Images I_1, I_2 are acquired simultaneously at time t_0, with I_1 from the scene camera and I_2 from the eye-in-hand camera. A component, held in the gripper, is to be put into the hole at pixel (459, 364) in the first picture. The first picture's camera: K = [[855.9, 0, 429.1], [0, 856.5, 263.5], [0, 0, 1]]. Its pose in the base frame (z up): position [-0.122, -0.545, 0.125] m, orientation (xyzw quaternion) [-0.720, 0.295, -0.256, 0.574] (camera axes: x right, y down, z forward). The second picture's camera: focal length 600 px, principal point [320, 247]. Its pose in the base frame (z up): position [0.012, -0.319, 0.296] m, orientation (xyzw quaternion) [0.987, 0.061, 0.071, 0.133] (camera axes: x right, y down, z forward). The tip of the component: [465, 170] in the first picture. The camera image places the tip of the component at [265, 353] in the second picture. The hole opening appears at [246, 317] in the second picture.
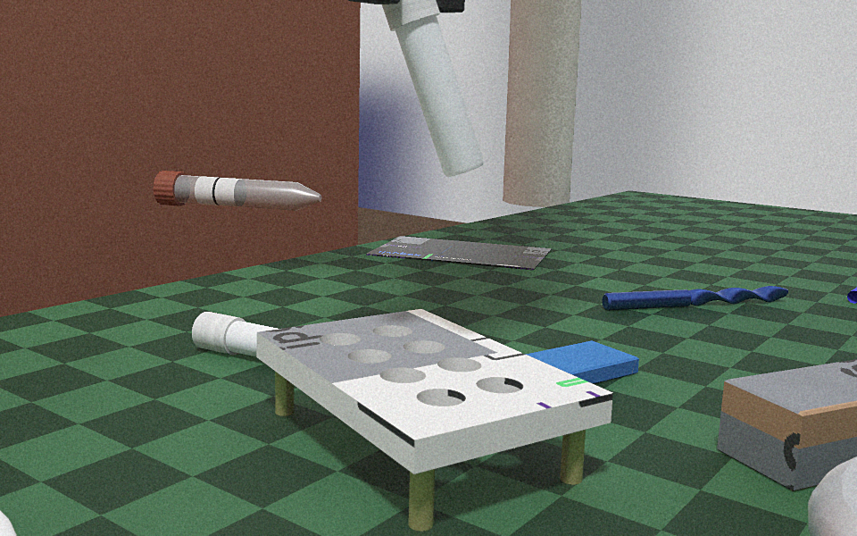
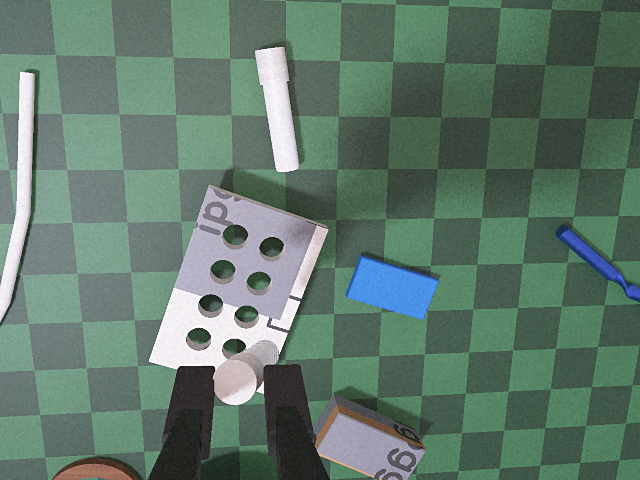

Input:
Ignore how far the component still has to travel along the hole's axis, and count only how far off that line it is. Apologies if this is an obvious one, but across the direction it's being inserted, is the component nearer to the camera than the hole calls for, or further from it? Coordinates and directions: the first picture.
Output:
further
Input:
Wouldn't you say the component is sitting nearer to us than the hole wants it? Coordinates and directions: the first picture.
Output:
No
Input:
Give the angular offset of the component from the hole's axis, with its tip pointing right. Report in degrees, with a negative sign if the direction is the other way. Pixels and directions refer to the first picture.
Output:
20.6
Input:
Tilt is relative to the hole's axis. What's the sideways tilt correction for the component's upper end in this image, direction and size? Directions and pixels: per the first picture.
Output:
Right, 20.6°
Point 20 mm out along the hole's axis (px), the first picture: [462, 283]
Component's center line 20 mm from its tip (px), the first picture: [437, 88]
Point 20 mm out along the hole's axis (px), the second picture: [246, 336]
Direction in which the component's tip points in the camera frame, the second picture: [0.08, 0.02, 1.00]
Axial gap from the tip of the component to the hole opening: 45.4 mm
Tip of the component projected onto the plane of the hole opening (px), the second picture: [261, 306]
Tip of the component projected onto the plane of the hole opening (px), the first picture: [458, 354]
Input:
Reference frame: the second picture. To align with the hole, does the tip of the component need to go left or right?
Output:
Left
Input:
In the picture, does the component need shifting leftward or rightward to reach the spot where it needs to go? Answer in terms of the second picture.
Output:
It needs shifting leftward.
